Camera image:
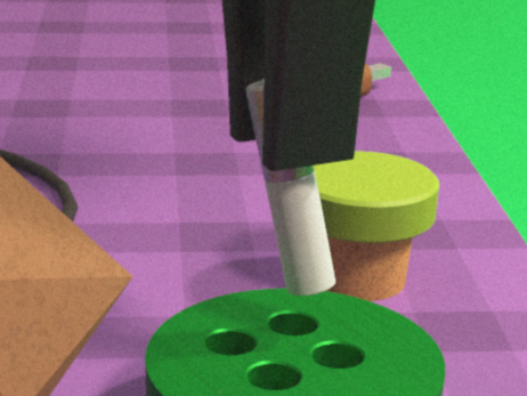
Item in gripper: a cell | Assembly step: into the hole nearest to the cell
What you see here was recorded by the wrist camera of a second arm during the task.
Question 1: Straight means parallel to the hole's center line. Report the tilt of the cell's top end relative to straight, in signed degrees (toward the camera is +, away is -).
-7°
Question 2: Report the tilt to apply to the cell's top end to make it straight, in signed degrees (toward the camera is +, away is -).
+7°
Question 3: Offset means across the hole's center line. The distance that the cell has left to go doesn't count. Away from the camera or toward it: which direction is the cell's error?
Toward the camera.
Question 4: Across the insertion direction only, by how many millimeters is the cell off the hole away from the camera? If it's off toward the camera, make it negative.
-4.1 mm
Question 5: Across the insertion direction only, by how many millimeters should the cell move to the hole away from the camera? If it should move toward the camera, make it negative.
+4.1 mm
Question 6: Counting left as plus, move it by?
3.7 mm
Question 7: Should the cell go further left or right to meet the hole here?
left
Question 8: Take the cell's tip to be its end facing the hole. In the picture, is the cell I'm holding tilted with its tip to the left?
No
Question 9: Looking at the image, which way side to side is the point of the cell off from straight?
Right
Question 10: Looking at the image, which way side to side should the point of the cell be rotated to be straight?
Left
